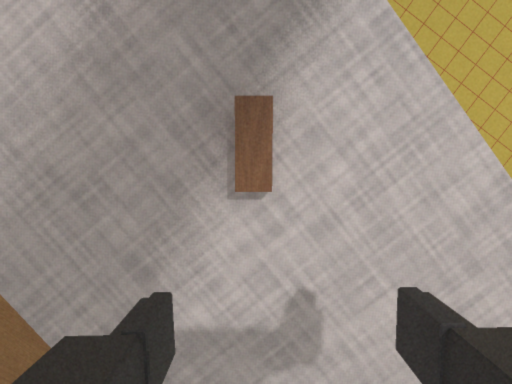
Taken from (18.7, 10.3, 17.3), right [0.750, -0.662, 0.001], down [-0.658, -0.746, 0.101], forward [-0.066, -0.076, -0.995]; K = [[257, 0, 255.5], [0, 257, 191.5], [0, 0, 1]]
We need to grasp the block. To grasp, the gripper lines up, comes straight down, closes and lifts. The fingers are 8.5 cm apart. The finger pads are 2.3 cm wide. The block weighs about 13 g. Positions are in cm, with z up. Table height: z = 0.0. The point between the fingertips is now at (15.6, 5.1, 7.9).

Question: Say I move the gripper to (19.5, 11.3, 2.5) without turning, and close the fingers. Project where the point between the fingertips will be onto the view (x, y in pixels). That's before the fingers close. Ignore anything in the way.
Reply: (254, 144)

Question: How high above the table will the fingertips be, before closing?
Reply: 2.5 cm

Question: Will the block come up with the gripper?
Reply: No
